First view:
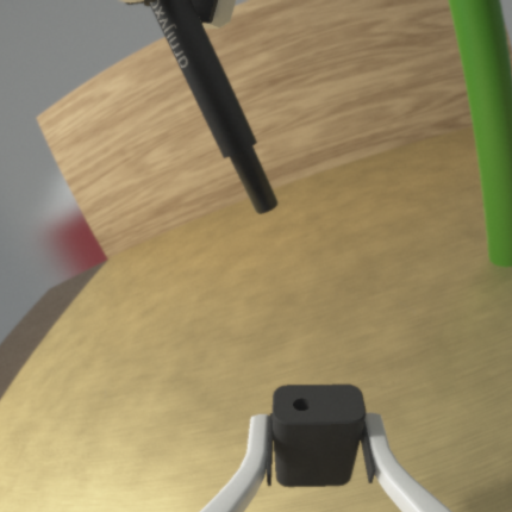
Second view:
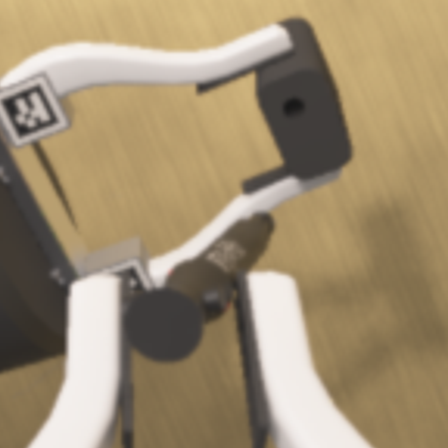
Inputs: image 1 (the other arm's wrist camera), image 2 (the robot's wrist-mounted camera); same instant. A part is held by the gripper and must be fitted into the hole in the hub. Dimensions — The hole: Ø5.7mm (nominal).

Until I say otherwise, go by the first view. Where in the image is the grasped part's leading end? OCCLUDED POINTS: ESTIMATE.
(267, 208)

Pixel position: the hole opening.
(301, 404)

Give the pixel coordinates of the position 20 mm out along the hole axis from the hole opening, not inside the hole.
(302, 358)

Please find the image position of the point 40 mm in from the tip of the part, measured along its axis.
(186, 36)

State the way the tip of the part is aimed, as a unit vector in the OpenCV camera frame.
[0.38, 0.79, 0.49]

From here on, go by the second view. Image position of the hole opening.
(293, 108)

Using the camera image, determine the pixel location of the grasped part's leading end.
(261, 224)

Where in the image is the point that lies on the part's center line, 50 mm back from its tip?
(198, 290)

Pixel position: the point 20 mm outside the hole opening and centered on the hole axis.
(298, 142)

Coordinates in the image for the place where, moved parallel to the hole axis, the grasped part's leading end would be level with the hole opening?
(256, 89)

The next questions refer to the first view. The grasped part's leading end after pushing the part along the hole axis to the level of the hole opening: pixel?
(275, 420)

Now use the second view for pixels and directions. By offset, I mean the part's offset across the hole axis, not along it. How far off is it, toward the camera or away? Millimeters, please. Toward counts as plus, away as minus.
+6 mm

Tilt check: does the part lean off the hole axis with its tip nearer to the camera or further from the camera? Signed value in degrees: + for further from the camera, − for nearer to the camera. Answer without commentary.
21

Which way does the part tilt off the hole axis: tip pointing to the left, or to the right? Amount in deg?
right, 9 degrees

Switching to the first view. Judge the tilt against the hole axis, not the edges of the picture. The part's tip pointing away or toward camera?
away

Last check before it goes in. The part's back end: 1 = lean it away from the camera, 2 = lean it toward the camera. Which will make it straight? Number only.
1

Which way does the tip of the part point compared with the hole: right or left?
Right

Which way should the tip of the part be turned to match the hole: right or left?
Left
